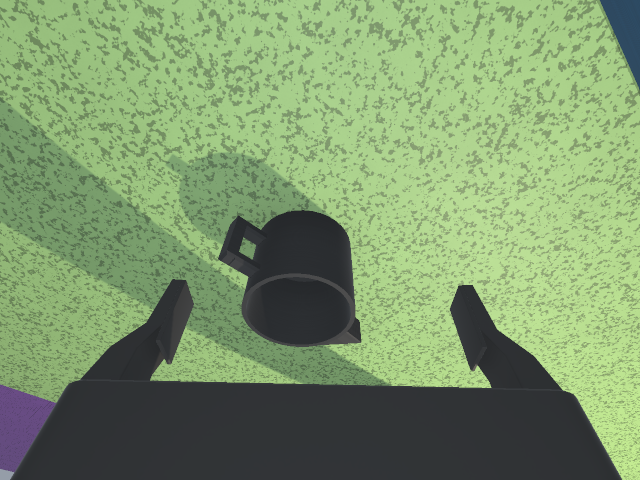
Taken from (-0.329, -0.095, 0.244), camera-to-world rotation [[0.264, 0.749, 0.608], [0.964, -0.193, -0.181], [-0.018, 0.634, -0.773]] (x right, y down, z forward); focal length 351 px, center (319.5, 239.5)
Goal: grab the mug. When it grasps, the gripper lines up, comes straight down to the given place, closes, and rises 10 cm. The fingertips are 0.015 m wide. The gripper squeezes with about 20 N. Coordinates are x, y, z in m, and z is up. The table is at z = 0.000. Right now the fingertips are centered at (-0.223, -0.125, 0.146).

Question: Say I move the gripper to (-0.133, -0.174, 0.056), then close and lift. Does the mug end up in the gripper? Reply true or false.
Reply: true
